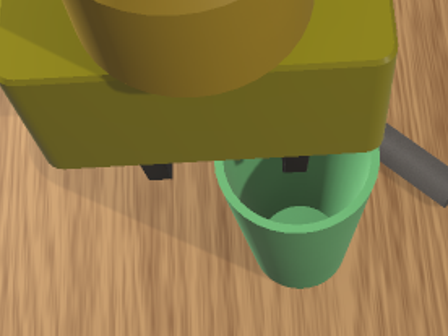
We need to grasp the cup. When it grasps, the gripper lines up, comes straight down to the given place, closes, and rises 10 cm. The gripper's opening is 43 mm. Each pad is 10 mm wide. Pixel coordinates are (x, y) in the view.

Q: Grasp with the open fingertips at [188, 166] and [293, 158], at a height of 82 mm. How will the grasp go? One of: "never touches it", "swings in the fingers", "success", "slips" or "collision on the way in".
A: success
